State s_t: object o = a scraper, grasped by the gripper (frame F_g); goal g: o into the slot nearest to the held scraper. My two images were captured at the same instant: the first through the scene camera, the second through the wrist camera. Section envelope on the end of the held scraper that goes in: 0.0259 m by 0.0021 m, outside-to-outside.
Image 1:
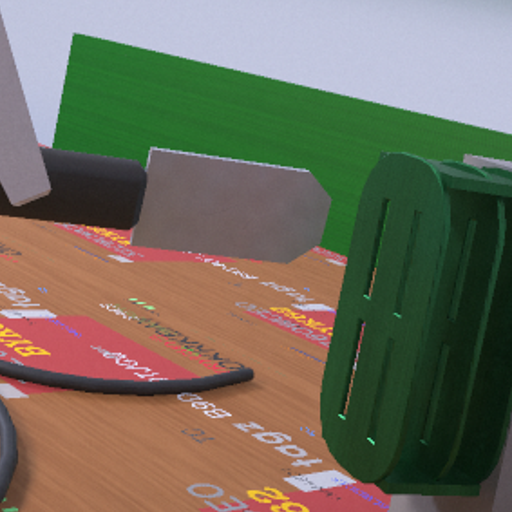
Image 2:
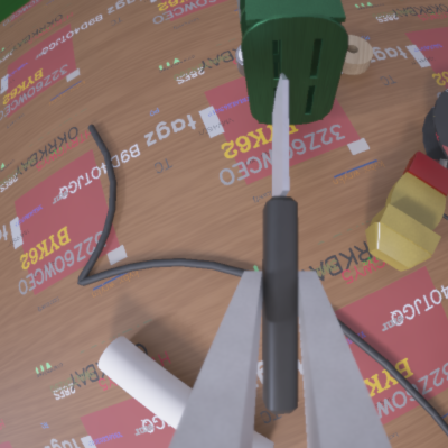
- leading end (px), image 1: x=325, y=220
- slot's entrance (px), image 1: x=376, y=248
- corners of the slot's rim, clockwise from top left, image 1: x=383, y=198, x=389, y=200, x=369, y=297, x=363, y=294
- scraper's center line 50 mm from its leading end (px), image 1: x=144, y=197
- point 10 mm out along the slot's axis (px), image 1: x=344, y=244
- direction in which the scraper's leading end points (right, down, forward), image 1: [0.93, 0.15, 0.34]
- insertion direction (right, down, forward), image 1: [0.90, 0.15, 0.42]
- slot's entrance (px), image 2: x=277, y=61
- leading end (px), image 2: x=279, y=83
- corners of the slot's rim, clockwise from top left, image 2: x=272, y=41, x=281, y=40, x=281, y=79, x=274, y=79
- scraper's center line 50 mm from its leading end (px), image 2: x=279, y=198
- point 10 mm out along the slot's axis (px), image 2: x=279, y=78
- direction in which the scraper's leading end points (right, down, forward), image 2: [0.00, -1.00, 0.08]
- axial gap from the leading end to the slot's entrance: 17.0 mm
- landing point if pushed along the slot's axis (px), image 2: x=276, y=53
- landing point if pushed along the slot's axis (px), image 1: x=380, y=228
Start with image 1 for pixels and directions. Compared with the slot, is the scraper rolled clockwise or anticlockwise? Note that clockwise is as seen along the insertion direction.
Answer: clockwise
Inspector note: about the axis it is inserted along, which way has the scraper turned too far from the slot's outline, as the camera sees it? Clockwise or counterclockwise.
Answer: clockwise
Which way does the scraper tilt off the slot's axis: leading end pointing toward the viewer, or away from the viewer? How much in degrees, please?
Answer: toward, 5 degrees
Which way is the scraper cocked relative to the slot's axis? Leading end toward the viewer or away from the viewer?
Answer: toward
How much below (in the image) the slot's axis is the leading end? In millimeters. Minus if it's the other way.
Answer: -5.5
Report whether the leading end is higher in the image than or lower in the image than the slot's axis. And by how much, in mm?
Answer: higher, 5.5 mm
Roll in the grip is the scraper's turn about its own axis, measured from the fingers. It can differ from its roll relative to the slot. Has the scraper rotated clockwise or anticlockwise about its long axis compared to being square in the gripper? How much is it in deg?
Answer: clockwise, 9 degrees
